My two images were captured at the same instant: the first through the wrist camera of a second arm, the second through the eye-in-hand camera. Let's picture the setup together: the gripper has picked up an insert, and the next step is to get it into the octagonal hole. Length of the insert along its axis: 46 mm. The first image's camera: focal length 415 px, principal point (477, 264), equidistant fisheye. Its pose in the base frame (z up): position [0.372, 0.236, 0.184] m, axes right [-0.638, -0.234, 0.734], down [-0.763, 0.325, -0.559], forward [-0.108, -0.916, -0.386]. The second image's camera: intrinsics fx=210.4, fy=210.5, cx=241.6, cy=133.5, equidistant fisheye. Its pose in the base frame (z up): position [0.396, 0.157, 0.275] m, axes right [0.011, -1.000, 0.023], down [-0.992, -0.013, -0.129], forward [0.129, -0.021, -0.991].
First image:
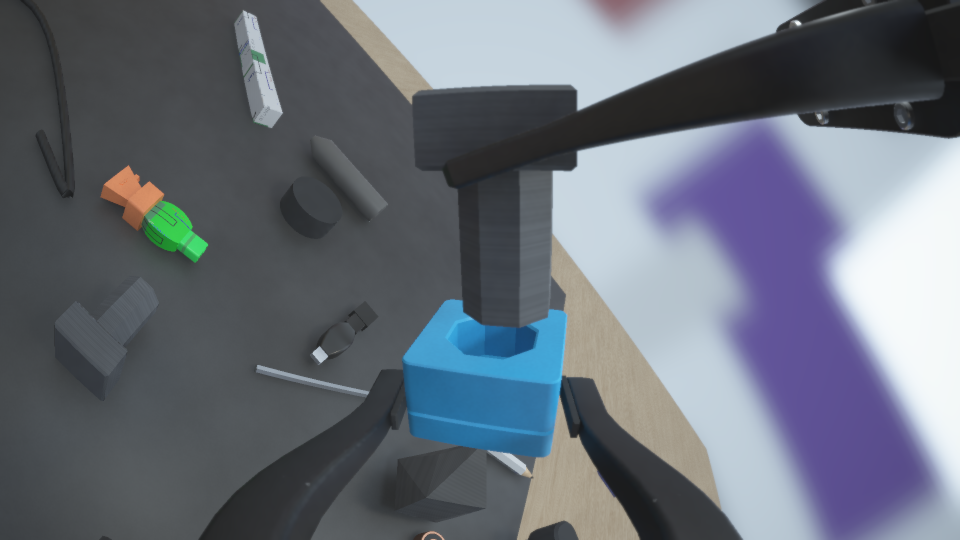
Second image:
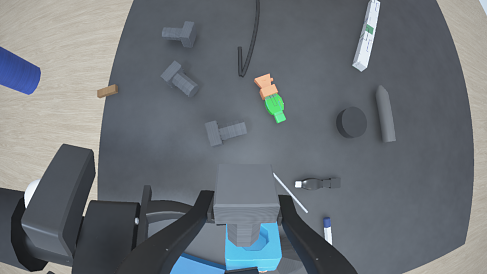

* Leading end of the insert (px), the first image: (507, 307)
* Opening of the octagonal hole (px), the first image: (493, 333)
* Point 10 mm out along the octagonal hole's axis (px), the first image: (494, 297)
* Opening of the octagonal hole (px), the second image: (252, 236)
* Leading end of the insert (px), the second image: (242, 233)
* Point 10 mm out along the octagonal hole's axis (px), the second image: (253, 228)
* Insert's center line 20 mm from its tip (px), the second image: (243, 215)
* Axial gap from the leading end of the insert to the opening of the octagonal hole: 11.2 mm
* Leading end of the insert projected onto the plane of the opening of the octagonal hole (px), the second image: (242, 241)
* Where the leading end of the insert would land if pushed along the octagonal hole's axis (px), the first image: (505, 350)
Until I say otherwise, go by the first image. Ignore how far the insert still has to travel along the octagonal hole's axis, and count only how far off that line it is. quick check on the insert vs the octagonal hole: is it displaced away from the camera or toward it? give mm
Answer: toward the camera, 7.6 mm
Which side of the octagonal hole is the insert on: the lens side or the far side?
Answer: the lens side
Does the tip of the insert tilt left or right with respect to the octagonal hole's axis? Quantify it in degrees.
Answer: 2° right
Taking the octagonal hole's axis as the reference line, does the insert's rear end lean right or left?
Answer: Left
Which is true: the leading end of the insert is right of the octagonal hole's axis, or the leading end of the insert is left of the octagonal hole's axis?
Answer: Right
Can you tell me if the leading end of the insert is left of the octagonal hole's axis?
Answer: No
